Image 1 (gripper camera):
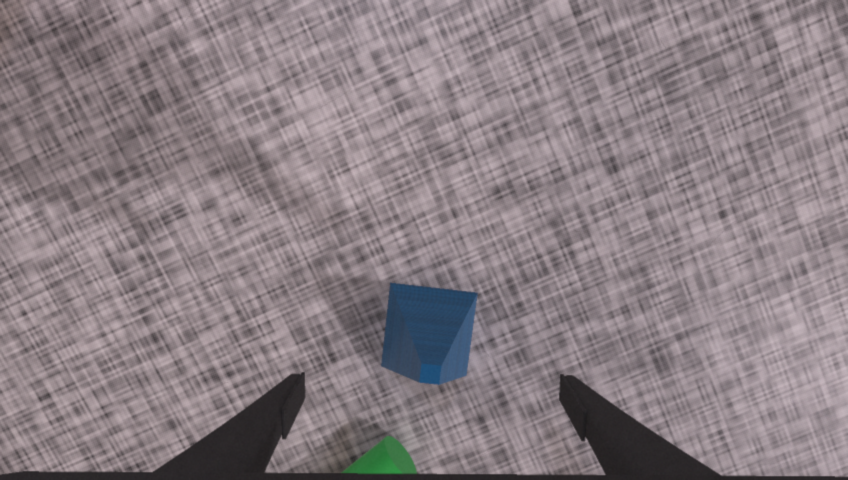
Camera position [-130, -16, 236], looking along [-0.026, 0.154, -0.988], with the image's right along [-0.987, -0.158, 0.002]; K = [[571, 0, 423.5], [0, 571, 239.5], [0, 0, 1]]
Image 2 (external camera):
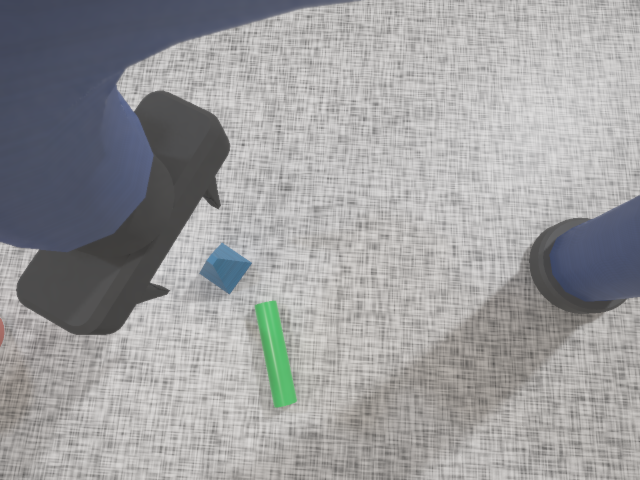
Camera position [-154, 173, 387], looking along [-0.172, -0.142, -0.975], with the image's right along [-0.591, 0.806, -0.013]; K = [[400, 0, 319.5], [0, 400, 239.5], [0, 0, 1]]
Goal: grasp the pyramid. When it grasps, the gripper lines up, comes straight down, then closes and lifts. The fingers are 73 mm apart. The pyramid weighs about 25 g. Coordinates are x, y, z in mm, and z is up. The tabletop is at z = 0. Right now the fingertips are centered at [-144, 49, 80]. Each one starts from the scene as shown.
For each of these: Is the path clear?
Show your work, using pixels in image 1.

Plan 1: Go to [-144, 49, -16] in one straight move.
Path of the gripper's tip: [432, 385] to [429, 299]
Height above the table: 80 mm to -16 mm
After 81 mm, a finger hits the table at [341, 299].
Answer: No.

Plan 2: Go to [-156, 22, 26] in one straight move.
Path of the gripper's tip: [432, 385] to [474, 264]
Height above the table: 80 mm to 26 mm
Nothing is in the way.
Answer: Yes.
